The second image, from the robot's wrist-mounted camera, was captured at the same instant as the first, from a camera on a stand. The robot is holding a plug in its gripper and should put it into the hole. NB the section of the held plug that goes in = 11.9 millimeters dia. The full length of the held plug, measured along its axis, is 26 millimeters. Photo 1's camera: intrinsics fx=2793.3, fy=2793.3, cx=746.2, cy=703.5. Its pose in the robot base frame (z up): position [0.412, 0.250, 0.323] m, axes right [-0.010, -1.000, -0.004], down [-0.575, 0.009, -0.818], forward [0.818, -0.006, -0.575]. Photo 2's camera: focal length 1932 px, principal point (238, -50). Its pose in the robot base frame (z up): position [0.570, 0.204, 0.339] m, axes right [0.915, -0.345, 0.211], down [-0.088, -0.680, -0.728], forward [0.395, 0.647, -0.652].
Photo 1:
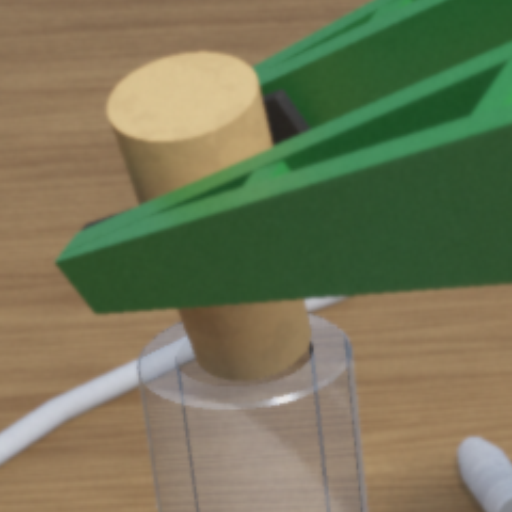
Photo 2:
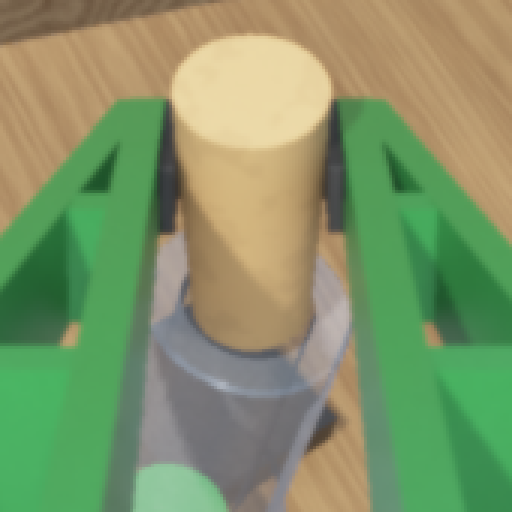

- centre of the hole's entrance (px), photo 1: (244, 353)
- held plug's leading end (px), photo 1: (253, 342)
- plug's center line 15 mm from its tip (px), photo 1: (214, 206)
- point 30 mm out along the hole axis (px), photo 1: (206, 34)
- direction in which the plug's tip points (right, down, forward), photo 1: [0.10, 0.68, 0.72]
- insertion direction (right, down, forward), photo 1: [0.00, 0.82, 0.58]
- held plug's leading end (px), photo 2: (251, 302)
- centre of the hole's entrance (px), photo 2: (248, 301)
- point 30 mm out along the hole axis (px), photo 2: (330, 68)
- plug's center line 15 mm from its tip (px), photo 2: (251, 186)
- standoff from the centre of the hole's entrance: 1 mm
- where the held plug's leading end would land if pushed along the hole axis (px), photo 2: (248, 311)
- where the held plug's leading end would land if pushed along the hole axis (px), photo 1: (254, 355)

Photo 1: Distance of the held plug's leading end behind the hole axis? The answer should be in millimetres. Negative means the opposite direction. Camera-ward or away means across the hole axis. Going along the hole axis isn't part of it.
-1

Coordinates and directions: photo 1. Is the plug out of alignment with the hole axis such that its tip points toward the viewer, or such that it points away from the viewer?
away

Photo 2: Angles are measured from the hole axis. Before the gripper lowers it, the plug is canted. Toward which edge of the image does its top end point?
Left

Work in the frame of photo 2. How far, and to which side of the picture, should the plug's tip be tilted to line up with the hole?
12° to the left
